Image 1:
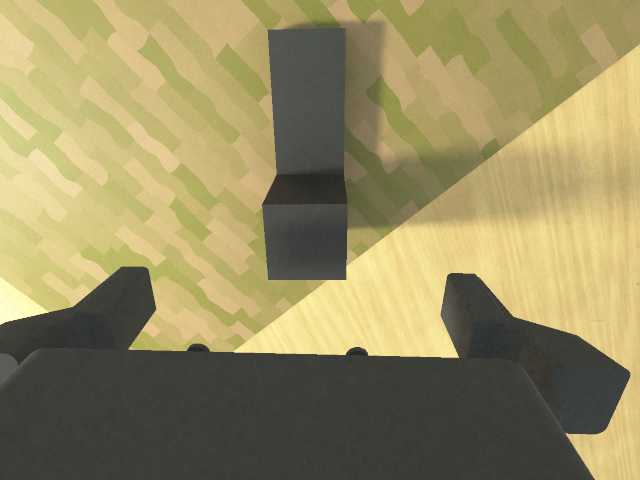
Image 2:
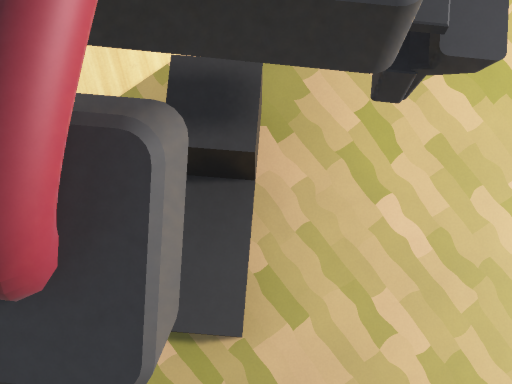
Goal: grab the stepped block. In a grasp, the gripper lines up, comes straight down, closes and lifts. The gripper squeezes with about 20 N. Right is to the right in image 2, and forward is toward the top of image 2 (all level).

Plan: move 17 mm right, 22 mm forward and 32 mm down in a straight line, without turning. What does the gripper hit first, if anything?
Nothing
